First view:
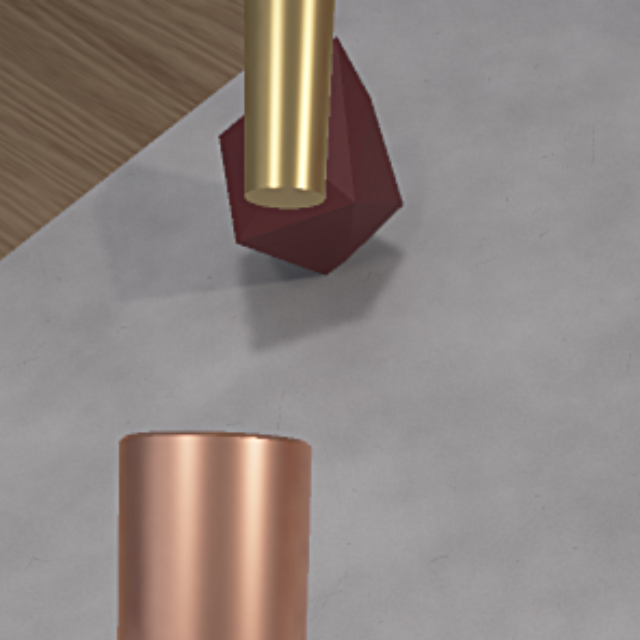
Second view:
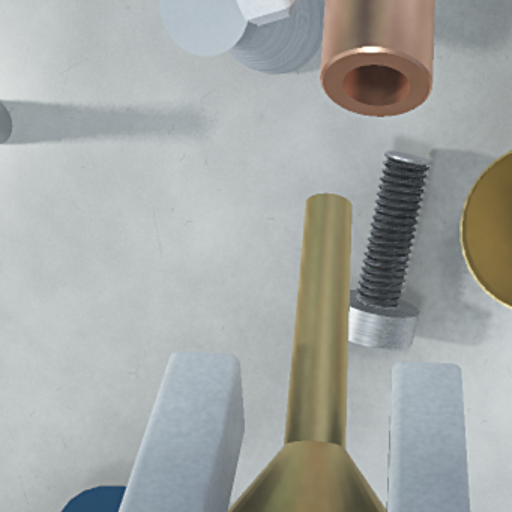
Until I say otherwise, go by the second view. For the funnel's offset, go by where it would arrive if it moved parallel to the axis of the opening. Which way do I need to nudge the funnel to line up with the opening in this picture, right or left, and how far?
Right, 5.8 mm
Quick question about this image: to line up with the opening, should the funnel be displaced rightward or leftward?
It should be displaced rightward.
